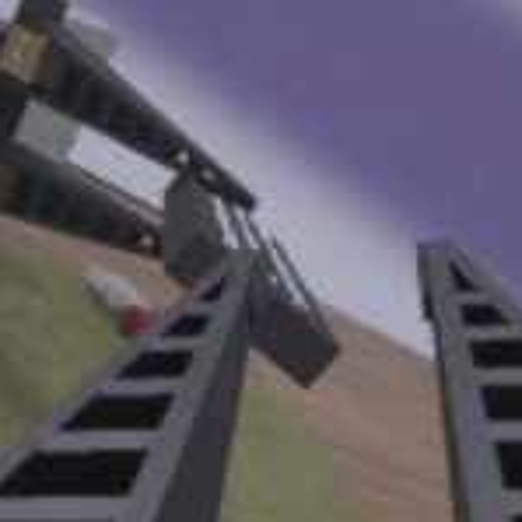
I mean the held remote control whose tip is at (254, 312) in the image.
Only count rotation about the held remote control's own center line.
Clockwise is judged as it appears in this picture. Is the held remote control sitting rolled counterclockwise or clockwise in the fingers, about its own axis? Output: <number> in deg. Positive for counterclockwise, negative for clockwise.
-18

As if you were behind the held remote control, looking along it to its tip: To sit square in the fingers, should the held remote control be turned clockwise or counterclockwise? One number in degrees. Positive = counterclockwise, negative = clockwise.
-18
